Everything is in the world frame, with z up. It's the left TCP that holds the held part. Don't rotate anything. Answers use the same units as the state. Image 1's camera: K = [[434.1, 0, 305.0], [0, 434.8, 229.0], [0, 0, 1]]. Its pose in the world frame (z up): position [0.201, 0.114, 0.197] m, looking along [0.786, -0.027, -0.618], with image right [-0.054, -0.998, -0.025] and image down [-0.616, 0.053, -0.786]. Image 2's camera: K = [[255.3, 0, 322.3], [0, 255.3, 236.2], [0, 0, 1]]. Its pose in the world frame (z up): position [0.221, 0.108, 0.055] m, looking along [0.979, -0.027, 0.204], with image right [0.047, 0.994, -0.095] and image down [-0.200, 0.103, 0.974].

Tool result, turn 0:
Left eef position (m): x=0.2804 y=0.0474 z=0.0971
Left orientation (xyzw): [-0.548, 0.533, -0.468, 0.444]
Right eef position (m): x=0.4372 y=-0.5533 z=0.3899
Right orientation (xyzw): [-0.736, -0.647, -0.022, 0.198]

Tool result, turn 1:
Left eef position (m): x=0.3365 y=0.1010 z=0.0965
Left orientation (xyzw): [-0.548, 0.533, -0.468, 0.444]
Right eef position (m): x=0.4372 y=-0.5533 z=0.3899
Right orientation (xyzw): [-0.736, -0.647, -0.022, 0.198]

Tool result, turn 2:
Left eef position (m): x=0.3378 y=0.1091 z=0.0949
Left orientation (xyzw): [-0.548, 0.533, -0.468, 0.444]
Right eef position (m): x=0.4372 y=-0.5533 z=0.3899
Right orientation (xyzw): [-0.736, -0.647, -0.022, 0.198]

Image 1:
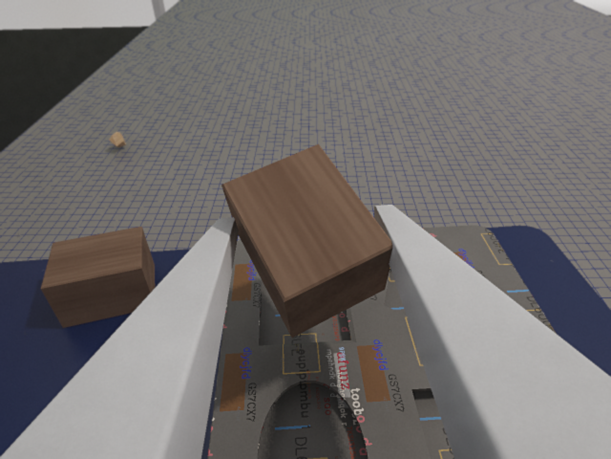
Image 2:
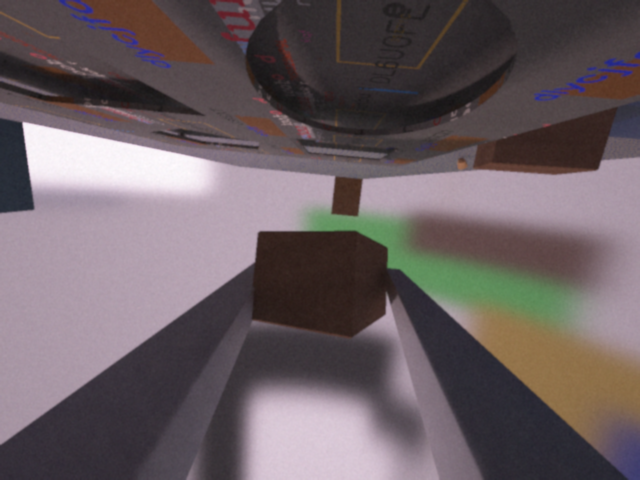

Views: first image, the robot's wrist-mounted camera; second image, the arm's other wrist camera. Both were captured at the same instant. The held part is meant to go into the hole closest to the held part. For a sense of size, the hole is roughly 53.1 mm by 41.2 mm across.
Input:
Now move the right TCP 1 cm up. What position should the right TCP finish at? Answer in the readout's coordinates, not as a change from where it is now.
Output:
x=0.4372 y=-0.5533 z=0.3999
